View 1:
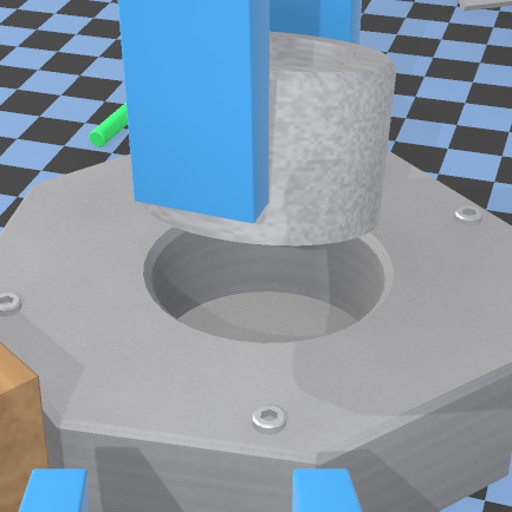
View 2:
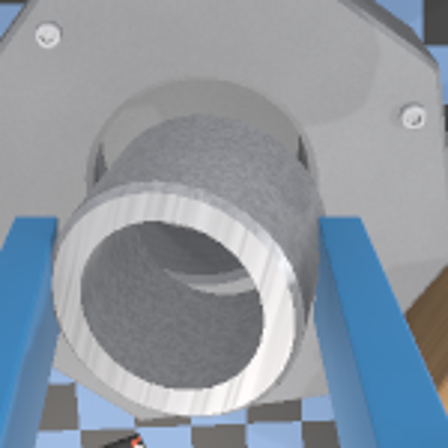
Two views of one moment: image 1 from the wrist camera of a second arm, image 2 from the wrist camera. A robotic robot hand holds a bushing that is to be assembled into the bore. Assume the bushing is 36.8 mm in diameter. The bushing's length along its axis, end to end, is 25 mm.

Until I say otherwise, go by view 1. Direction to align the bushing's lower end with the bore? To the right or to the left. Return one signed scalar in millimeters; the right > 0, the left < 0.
1
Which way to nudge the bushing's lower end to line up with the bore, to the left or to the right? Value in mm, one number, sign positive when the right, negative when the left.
1
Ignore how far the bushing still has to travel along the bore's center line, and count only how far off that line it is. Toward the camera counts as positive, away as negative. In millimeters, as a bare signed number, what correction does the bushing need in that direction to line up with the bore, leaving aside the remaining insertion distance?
-1
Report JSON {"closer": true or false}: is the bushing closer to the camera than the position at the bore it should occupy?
{"closer": true}
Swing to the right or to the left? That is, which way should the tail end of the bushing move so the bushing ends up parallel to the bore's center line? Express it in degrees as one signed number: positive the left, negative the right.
5
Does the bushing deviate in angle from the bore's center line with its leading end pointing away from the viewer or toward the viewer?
Toward
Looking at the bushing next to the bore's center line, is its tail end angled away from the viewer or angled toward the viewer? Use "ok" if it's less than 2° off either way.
Away
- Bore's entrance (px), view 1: [267, 266]
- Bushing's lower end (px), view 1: [259, 206]
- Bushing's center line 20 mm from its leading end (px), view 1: [270, 79]
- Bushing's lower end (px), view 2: [212, 221]
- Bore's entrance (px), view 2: [201, 183]
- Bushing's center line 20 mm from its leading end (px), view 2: [178, 289]
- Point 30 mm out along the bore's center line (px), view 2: [204, 278]
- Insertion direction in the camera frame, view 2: [0.00, -0.28, 0.96]
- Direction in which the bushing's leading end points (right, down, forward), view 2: [0.26, -0.28, 0.92]
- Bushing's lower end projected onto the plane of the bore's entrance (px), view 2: [211, 187]
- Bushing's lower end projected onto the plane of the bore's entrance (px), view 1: [259, 271]
